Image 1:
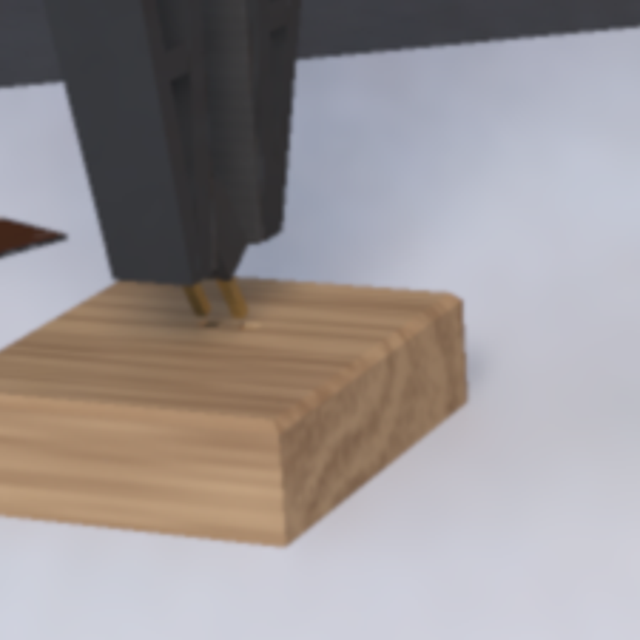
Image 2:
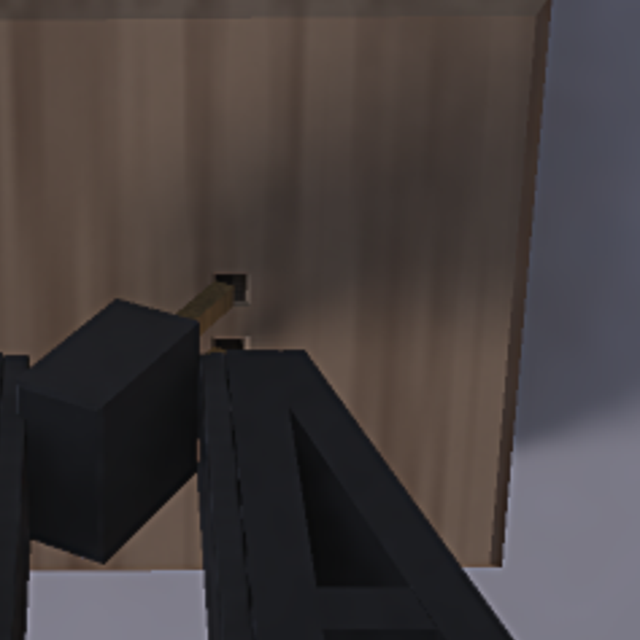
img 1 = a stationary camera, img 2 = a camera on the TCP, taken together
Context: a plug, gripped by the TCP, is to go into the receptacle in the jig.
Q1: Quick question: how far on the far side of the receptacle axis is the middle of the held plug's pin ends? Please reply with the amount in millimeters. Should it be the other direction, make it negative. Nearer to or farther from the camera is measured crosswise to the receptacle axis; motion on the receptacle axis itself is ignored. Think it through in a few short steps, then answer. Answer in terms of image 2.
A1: Image 2: leading end at x=223, y=326, receptacle at x=230, y=321
Image 1: leading end at x=222, y=313, receptacle at x=229, y=324
Let g be the gap along the axis, d the offset away from image 2's camera, and s the offset to the right in image 2
s ≈ -0.6 mm
In image 2 it looks 0.3 mm out along the axis: 0.51 g + 0.86 d = 0.3
In image 1 it looks 1.5 mm out along the axis: 0.96 g - 0.11 d + 0.27 s = 1.5
Solving: g = 1.7 mm, d = -0.6 mm
Answer: -0.6
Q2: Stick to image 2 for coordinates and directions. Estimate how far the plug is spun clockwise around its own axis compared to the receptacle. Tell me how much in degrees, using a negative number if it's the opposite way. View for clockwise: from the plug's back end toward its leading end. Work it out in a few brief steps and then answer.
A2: Across its leading end, its midline runs from x=213, y=323 to x=233, y=329
Matched to the receptacle, that would run from x=213, y=323 to x=233, y=329
So it's rolled about 0°
Answer: 0
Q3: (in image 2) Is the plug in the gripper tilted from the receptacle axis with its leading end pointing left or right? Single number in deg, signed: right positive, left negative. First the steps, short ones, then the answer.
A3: Leading end at x=223, y=326
20 mm back along its center line: x=68, y=465
If it were straight, that would be at x=240, y=499
The difference has a component of 169.1 px left
At about 16.72 px/mm, that's 169.1 / 16.72 = 10.1 mm
Its back end leans asin(10.1 / 20) = 30° that way, so its leading end points right
Answer: 30
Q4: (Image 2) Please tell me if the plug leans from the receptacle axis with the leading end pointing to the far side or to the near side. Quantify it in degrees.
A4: 6° to the far side
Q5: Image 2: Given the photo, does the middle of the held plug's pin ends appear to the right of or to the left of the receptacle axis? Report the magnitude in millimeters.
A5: 0.6 mm left
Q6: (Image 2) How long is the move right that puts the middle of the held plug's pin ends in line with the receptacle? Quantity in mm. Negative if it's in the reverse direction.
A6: 0.6
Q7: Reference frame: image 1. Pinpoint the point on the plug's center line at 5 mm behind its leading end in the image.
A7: x=209, y=284
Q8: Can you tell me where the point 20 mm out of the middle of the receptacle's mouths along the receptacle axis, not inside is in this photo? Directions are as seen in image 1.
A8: x=219, y=164
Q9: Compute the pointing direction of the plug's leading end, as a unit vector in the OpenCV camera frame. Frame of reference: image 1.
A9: [0.29, 0.73, 0.61]
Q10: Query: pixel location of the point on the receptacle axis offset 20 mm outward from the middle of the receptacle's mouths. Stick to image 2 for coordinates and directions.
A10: x=249, y=491
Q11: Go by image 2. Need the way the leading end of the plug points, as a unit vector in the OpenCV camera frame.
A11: [0.51, -0.35, 0.79]
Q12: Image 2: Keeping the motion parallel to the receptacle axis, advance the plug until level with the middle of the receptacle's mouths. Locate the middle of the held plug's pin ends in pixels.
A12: x=222, y=314
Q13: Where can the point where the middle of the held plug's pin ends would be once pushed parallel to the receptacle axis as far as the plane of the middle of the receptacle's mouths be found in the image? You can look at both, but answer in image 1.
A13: x=222, y=325
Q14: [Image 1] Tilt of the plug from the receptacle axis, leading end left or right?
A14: Right
